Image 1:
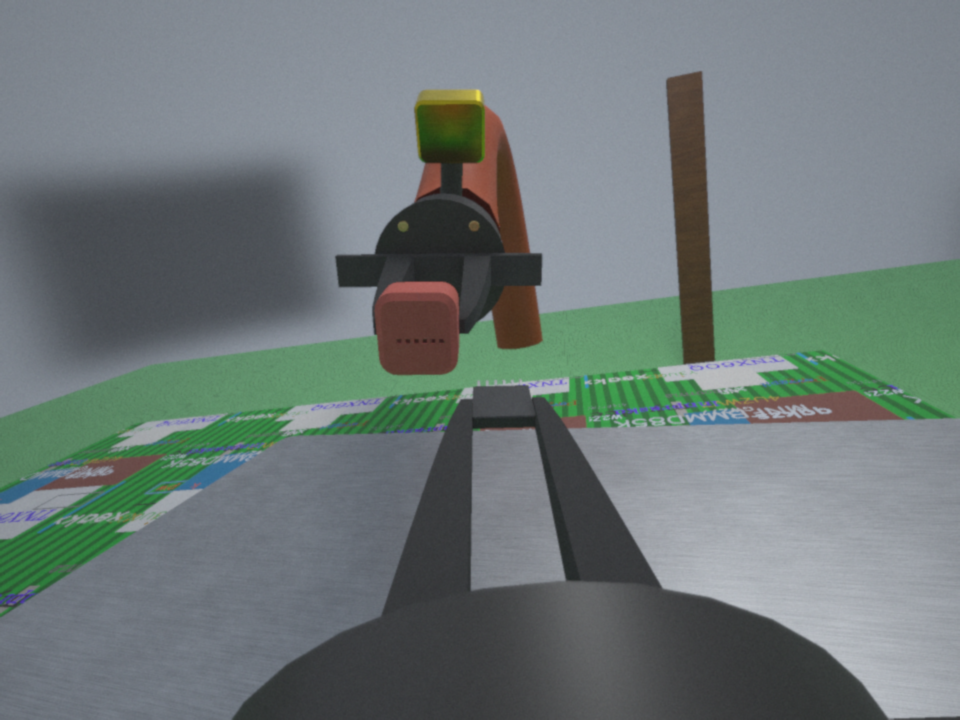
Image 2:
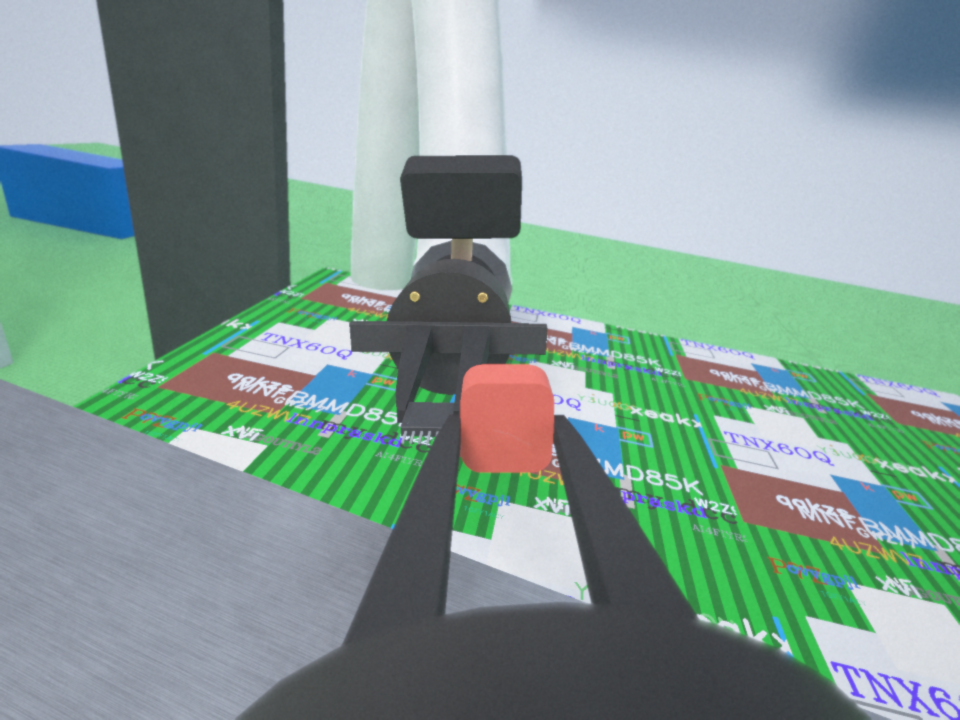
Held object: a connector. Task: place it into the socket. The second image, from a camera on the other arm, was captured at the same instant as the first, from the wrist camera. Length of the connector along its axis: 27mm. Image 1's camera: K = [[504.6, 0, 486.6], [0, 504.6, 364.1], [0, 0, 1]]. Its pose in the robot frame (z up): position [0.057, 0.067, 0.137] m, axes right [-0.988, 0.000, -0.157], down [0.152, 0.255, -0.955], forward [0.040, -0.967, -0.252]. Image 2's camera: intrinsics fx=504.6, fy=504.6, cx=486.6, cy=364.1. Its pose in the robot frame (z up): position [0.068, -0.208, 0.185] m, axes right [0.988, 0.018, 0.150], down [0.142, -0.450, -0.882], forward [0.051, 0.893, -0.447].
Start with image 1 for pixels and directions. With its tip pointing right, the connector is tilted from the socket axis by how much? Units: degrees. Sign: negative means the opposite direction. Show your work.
Tip at (499, 381)
20 mm back along its center line: (502, 410)
If it were straight, that would be at (502, 410)
The difference has a component of 0.0 px left
At about 3.7 px/mm, that's 0.0 / 3.7 = 0.0 mm
Its rear end leans asin(0.0 / 20) = 0° that way
Answer: 0
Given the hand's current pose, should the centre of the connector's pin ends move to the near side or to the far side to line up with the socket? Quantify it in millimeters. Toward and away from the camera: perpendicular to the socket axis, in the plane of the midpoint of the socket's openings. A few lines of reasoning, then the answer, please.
Image 1: tip at (499, 381), socket at (420, 341)
Image 2: tip at (423, 442), socket at (501, 408)
Let g be the gap along the axis, d the offset away from image 1's camera, and s the offset to the right in image 1
s ≈ 24.9 mm
In image 1 it looks 4.2 mm out along the axis: 0.34 g + 0.91 d - 0.22 s = 4.2
In image 2 it looks -9.0 mm out along the axis: 0.42 g - 0.91 d - 0.03 s = -9.0
Solving: g = 1.9 mm, d = 9.9 mm
Answer: Near side, 9.9 mm
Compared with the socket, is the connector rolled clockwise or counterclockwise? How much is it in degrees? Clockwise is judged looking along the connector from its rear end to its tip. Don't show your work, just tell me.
Counterclockwise, 1 deg
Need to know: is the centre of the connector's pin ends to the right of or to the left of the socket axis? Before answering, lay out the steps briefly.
Tip at (499, 381), socket at (420, 341)
Gap along the axis ≈ 2.0 mm
Pushed straight in, it lands at (499, 378)
Its miss has a component of 81.8 px right
Scale that way ≈ 3.29 px/mm
Offset = 81.8 / 3.29 = 24.9 mm
Answer: Right
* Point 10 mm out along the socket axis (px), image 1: (416, 353)
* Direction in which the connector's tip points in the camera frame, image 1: [-0.02, -0.37, 0.93]
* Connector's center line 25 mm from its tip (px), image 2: (431, 408)
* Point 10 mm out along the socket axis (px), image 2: (500, 395)
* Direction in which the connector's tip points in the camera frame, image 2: [0.00, 0.34, -0.94]
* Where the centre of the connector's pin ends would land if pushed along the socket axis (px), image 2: (422, 445)
